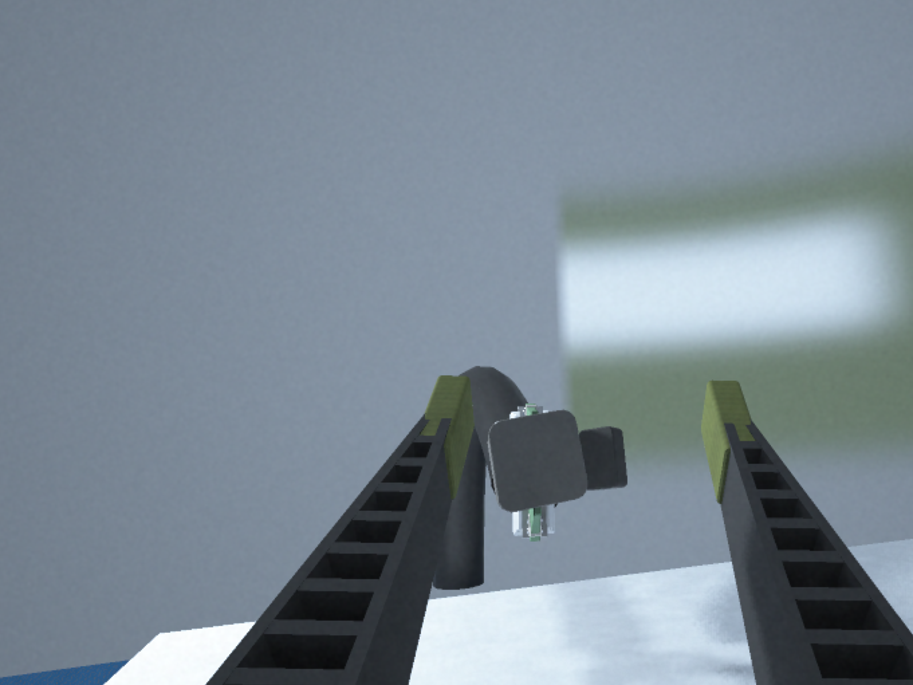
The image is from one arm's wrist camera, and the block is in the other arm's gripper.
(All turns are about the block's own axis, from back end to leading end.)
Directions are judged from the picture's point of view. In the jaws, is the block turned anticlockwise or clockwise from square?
anticlockwise
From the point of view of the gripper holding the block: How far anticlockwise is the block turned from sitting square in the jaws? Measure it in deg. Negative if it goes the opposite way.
-8
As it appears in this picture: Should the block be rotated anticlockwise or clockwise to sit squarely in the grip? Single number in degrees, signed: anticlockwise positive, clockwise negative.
-8
